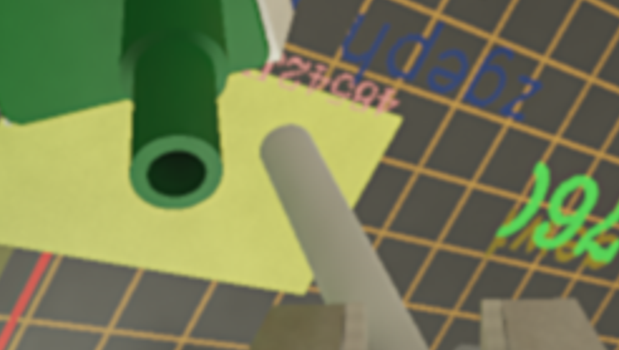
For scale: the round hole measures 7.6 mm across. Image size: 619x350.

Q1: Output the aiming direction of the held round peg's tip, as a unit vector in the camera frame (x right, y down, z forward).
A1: [-0.38, -0.42, 0.83]

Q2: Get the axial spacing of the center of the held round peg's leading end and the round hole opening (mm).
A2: 1.9 mm

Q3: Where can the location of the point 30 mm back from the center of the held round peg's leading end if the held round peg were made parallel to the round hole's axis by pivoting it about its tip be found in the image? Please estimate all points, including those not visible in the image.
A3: [316, 325]

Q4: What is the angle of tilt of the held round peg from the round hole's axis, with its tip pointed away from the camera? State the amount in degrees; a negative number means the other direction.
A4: 2.0

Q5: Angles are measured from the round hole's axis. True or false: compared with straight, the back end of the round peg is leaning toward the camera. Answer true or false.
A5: true

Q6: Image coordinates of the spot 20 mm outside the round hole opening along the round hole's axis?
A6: [179, 286]

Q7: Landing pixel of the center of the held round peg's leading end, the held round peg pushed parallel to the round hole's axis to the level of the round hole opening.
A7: [284, 138]

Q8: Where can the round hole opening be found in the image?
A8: [176, 174]

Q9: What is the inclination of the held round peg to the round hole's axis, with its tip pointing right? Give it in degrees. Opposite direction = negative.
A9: -9.8

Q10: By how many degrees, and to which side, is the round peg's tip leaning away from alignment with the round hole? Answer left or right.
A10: 9.8 degrees, left

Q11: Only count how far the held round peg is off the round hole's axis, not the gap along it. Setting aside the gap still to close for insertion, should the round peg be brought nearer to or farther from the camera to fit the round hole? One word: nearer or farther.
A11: farther

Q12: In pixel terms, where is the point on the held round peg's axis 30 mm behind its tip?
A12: [365, 306]

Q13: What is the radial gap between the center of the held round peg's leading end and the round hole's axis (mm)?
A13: 14.3 mm
